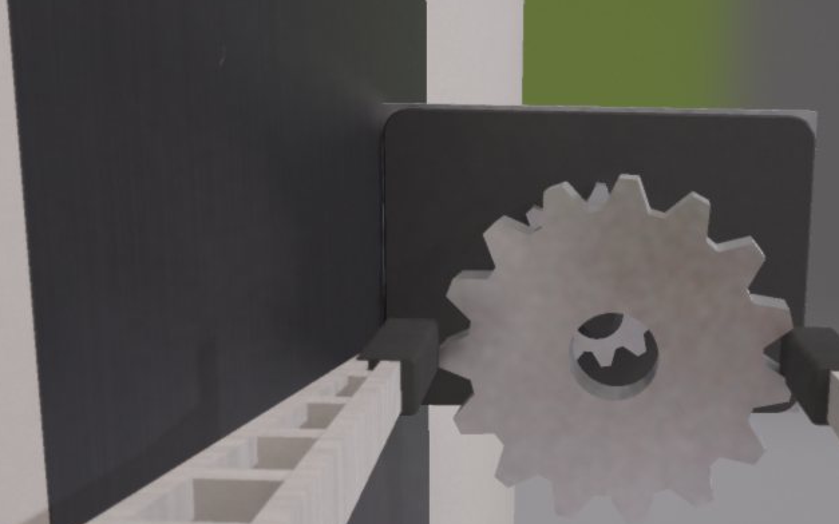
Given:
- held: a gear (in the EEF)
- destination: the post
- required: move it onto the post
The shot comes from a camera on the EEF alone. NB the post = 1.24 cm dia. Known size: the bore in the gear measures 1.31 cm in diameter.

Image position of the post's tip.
(597, 315)
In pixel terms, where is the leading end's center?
(616, 344)
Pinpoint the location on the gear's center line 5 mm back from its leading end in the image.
(614, 353)
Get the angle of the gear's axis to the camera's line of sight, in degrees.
14.2°
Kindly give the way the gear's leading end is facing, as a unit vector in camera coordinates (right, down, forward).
[0.11, -0.17, 0.98]
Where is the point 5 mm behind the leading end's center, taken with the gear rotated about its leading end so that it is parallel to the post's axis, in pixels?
(617, 353)
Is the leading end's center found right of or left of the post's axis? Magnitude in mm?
Right, 1 mm
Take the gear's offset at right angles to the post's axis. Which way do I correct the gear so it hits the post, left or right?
left
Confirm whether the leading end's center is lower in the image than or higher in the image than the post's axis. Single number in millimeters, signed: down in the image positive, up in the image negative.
-14
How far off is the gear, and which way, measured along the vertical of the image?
14 mm toward the top
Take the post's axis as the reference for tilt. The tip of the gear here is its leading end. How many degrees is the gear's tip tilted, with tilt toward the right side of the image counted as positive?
5.1°
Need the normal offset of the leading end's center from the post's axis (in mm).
14 mm
